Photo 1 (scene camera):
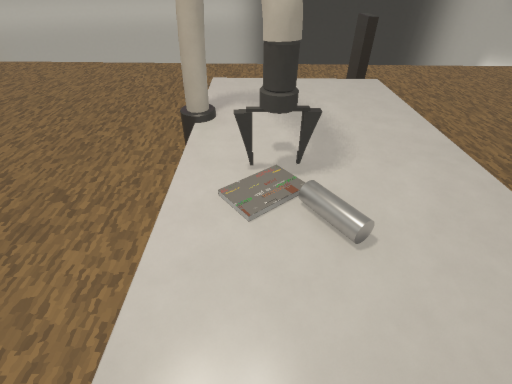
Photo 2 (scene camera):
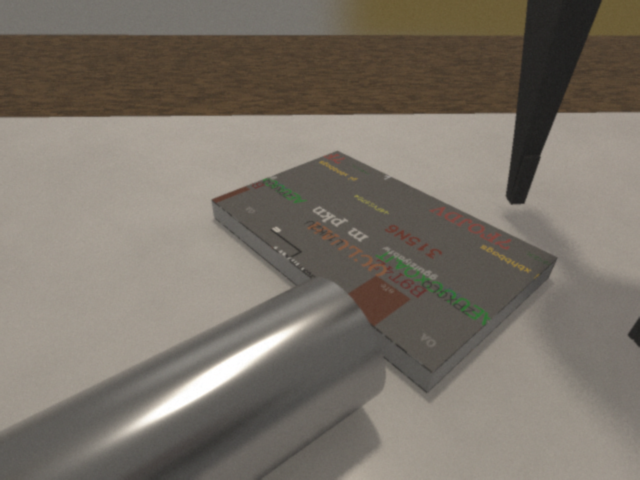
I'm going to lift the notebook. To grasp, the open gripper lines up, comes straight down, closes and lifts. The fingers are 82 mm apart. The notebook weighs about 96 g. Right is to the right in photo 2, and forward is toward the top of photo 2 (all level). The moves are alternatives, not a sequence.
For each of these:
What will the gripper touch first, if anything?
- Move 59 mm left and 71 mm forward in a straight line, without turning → The notebook
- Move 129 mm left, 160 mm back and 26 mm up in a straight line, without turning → The solid steel rod
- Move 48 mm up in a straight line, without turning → Nothing
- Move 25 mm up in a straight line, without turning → Nothing
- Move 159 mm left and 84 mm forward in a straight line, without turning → The notebook
